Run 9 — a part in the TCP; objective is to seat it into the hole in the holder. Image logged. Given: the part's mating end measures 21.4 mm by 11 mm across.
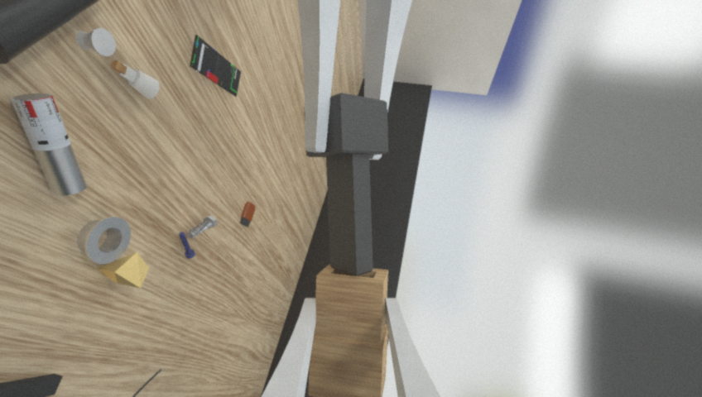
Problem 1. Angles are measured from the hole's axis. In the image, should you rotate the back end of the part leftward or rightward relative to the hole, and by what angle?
Rightward, 4.6°
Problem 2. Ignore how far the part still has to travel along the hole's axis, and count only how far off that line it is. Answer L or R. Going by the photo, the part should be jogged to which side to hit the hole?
R
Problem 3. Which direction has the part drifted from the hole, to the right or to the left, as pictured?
It has drifted to the left.
